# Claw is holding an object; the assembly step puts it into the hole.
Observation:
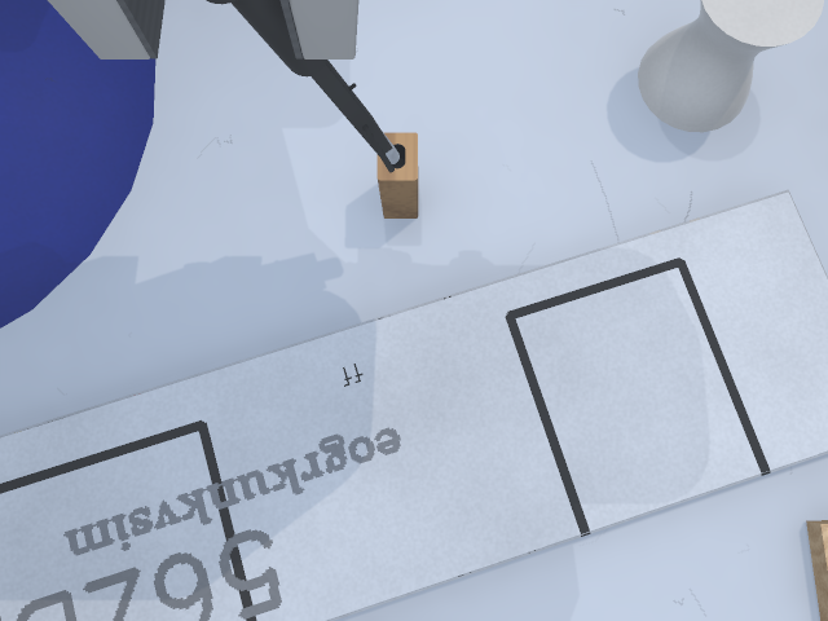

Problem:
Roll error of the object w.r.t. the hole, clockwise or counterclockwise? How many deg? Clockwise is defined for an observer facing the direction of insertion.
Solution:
30° counterclockwise
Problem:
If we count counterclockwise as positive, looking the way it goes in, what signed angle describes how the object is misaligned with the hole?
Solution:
30°
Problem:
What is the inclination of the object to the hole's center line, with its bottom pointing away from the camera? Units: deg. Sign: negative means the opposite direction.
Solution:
-8
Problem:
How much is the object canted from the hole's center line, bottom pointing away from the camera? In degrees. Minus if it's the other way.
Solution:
-8
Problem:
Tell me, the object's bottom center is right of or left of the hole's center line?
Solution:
Left
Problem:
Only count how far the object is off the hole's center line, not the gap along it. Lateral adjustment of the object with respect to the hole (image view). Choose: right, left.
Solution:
Right
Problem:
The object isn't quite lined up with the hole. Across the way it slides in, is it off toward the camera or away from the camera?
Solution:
toward
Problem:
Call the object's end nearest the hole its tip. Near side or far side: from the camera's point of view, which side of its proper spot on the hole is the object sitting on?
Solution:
Near side
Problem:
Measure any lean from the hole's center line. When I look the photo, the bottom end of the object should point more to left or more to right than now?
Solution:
left
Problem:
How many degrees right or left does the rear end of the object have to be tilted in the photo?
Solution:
20° right.
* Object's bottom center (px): (390, 154)
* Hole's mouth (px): (397, 156)
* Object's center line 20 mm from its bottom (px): (332, 83)
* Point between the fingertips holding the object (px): (231, 10)
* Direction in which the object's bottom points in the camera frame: [0.35, 0.28, 0.89]
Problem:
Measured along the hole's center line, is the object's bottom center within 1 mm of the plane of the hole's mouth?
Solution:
No
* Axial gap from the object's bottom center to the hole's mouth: 11.7 mm
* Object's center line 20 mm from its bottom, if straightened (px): (384, 91)
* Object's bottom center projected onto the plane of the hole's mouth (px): (393, 181)
